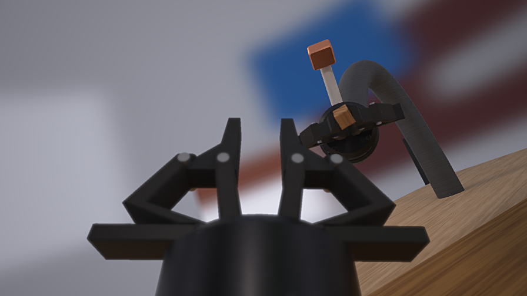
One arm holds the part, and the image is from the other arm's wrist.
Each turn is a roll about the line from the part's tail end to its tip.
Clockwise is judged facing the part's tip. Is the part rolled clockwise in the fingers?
No
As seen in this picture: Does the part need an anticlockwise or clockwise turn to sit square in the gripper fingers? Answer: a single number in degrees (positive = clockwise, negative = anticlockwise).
13.1
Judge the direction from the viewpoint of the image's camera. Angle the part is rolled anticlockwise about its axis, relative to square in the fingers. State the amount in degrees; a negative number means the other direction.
13.1
